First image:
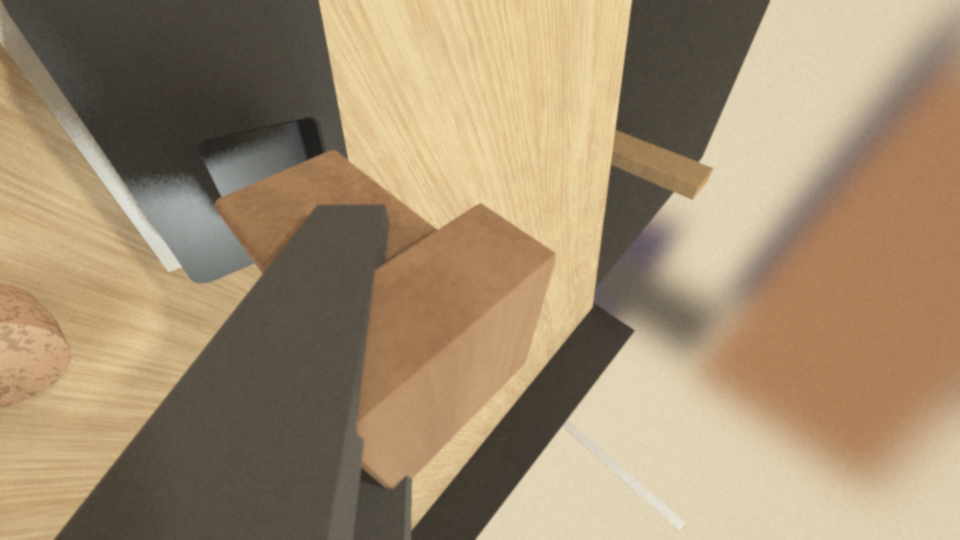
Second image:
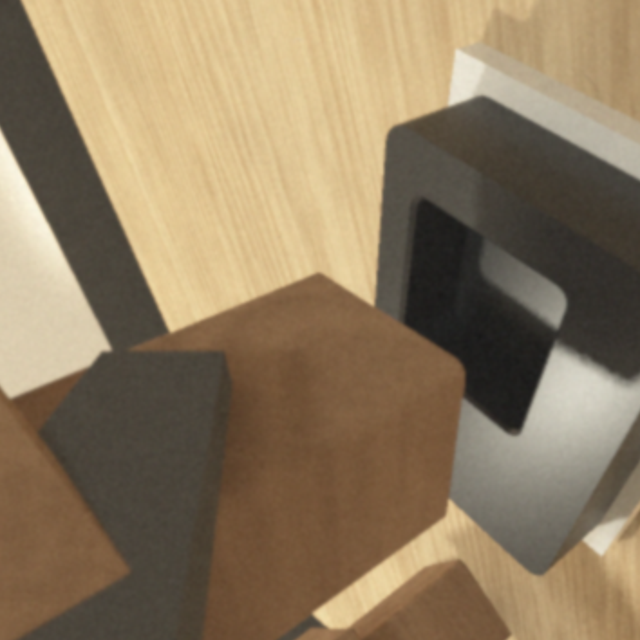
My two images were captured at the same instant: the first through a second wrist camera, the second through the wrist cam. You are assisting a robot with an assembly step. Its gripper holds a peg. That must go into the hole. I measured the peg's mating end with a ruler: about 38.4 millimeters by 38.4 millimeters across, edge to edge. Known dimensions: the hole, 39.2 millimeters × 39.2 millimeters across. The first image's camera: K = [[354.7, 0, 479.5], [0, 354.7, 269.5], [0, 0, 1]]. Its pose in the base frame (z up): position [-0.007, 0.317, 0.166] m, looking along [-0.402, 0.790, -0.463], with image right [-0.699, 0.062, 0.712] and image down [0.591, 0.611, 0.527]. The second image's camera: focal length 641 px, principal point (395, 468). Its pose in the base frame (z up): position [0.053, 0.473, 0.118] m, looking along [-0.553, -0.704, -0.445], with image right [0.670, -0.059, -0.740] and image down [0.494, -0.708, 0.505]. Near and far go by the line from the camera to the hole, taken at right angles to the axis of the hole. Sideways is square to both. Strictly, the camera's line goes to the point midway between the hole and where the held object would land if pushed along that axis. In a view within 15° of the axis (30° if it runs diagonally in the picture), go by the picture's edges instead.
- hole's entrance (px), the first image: (279, 181)
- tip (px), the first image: (302, 220)
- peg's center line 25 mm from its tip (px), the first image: (343, 261)
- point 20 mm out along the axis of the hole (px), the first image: (304, 204)
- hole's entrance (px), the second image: (468, 323)
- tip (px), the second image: (381, 399)
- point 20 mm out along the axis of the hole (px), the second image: (398, 363)
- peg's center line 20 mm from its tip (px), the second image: (296, 448)
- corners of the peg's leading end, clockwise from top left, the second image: (313, 267), (466, 365), (445, 523), (324, 423)
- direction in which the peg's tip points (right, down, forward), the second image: [0.74, -0.47, 0.48]
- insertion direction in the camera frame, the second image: [0.74, -0.50, 0.45]
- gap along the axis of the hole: 29 mm
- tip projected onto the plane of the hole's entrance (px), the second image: (485, 337)
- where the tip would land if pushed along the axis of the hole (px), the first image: (265, 185)

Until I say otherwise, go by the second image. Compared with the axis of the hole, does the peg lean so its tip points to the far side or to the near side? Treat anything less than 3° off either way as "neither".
neither

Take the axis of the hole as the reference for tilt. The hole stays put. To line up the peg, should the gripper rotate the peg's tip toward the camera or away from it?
Rotate the tip 2.1° toward the camera.

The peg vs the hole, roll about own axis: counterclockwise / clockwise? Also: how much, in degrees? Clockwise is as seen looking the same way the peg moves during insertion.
7.3° counterclockwise

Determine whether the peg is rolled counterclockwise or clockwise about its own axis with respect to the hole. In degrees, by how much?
7.3° counterclockwise

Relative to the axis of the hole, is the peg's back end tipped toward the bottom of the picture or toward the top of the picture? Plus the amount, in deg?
1.7° up

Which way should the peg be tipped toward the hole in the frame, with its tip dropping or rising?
rising

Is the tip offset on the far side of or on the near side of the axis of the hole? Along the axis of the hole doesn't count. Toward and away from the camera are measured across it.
near side

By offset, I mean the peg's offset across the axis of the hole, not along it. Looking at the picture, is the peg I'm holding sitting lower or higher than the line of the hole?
lower

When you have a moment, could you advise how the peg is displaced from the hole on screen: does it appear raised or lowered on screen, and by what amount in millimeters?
Lowered, 4 mm
